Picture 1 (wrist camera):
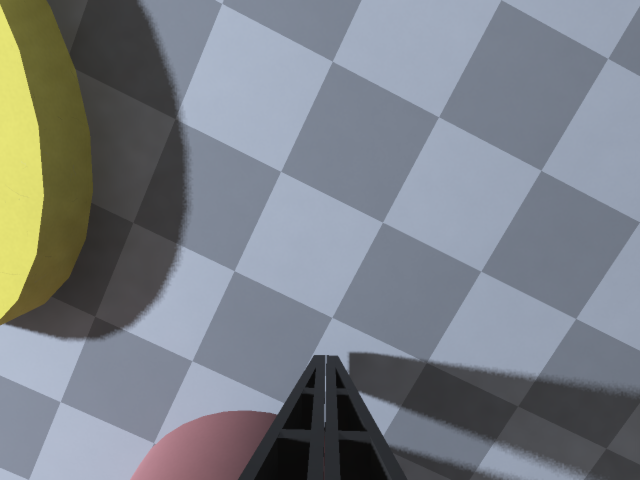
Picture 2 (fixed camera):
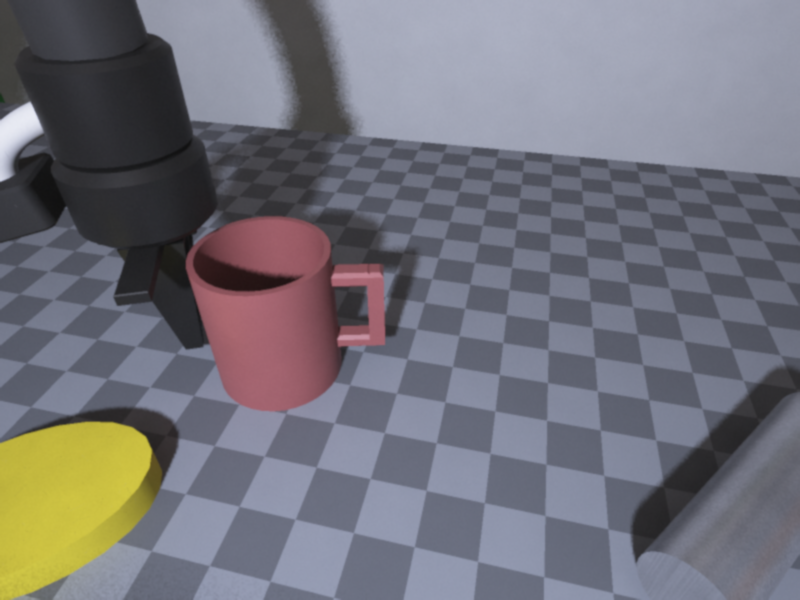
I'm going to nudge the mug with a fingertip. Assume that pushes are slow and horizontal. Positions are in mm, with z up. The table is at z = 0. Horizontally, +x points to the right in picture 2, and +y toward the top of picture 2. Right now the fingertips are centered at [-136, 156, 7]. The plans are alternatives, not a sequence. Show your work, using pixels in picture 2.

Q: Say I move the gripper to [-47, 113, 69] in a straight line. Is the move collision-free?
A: Path of the gripper's tip: [195, 345] to [319, 314]
Height above the table: 7 mm to 69 mm
After 3 mm, a finger hits the mug at [188, 253].
Answer: No.

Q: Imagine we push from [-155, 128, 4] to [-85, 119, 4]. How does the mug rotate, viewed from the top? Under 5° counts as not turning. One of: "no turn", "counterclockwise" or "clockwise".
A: Center of mass: [284, 320]
Path: [150, 380] to [265, 393]
Looking along the push, its line passes 28 mm right of the center of mass.
Pushing on the right turns it counterclockwise.
Answer: counterclockwise
